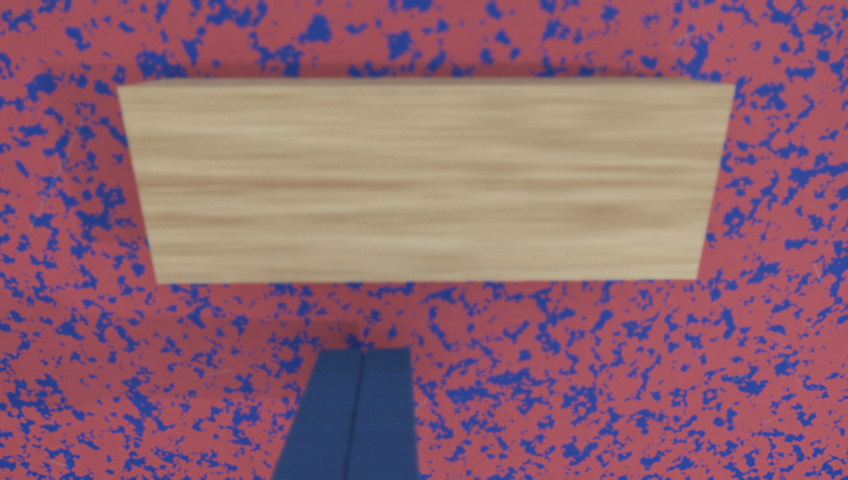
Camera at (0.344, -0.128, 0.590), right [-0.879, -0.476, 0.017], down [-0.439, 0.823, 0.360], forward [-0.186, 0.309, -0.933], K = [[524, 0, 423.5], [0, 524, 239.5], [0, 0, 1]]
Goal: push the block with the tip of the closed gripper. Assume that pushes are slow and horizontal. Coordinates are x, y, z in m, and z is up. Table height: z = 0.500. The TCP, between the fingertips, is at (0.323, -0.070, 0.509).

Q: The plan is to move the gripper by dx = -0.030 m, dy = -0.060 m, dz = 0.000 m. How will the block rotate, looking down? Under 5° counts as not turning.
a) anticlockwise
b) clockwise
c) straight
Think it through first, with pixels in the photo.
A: The push goes from (367, 388) to (696, 185).
In the photo, it goes mostly right.
The center of mass is at (427, 177).
The push's line passes below the center of mass.
Pushing right, below the center of mass, turns it counterclockwise.
Answer: a

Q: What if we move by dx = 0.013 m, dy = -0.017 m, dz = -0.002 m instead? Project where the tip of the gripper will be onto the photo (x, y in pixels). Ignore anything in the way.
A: (344, 282)

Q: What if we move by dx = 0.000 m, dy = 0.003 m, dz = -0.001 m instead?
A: (361, 397)

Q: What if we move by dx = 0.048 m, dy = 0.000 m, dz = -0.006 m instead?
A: (129, 265)
